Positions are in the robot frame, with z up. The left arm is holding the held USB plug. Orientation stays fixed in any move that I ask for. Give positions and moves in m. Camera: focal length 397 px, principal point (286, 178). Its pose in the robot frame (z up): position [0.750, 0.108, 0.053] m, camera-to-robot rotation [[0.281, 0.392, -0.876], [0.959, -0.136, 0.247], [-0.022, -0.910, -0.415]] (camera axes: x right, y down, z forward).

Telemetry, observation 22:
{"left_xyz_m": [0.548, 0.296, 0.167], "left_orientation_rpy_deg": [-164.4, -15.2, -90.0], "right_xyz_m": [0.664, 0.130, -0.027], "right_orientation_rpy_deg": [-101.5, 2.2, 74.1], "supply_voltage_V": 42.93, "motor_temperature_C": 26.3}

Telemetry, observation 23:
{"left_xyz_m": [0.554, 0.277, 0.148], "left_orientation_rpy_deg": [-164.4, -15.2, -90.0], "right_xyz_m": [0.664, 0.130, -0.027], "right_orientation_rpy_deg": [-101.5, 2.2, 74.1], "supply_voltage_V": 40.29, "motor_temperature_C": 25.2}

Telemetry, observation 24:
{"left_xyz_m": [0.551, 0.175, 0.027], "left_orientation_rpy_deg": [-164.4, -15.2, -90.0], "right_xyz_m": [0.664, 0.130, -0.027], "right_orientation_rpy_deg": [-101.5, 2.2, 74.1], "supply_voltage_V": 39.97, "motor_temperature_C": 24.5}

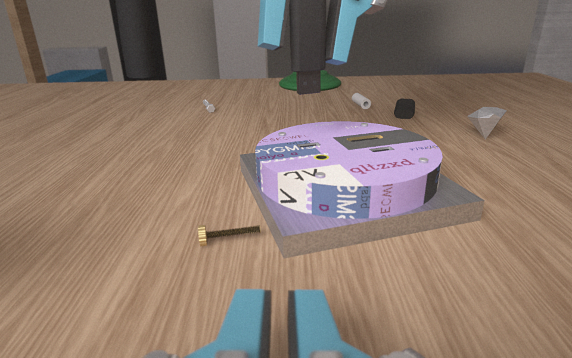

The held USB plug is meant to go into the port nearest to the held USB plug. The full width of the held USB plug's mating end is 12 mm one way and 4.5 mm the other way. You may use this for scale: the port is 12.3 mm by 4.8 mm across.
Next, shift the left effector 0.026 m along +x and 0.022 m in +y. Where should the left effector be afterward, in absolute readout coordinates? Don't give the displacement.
[0.577, 0.197, 0.027]

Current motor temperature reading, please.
24.5 C
